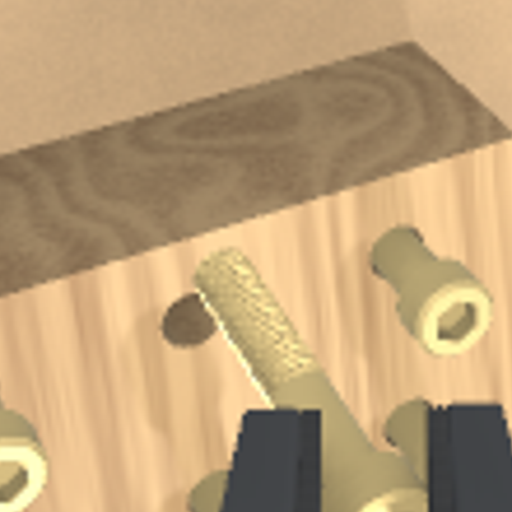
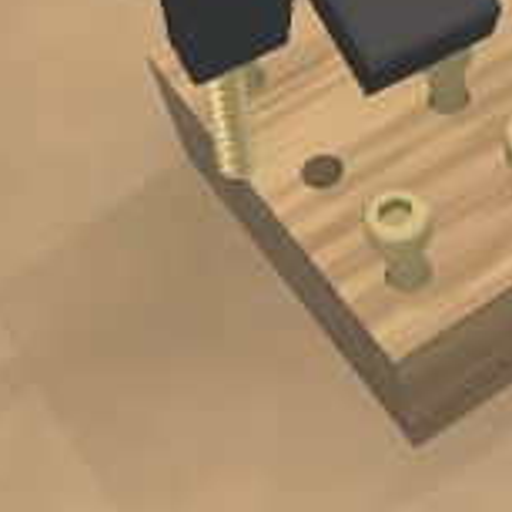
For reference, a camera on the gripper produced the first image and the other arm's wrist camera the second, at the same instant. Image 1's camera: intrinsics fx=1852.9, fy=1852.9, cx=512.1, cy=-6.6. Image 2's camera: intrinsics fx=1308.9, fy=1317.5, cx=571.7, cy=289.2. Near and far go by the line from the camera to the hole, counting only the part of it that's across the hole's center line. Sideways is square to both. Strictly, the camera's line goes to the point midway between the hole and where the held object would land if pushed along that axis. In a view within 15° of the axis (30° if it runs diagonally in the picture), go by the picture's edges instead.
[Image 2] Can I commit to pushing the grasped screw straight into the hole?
Not yet. Tilt the grasped screw's rear end 8° left and 4° towards the camera, pivoting on its tip. Move the grasped screw 12 mm right and 3 mm away from the camera. Then push it straight in.
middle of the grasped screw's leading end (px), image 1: (220, 270)
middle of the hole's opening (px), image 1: (191, 320)
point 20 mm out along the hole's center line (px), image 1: (260, 425)
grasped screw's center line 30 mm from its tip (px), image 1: (352, 474)
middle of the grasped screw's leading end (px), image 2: (237, 165)
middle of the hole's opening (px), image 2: (322, 171)
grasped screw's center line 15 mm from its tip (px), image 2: (226, 89)
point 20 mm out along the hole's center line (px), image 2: (298, 84)
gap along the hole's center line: 10 mm
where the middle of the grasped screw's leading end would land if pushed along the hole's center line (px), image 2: (252, 206)
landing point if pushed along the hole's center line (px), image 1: (186, 222)
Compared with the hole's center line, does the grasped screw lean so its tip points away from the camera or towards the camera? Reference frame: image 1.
towards
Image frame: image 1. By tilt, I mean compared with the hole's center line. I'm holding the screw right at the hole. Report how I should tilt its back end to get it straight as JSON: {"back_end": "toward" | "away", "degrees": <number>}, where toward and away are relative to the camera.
{"back_end": "toward", "degrees": 9}
